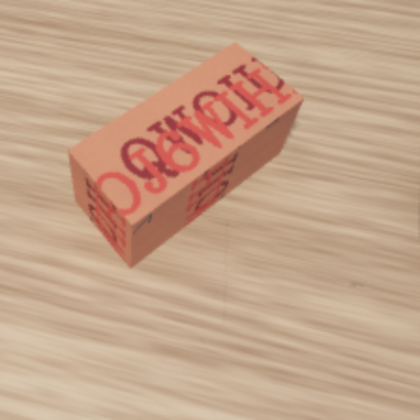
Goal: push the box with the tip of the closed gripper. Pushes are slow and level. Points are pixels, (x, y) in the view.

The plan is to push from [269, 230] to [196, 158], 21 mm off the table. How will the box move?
It slides along with almost no turn.
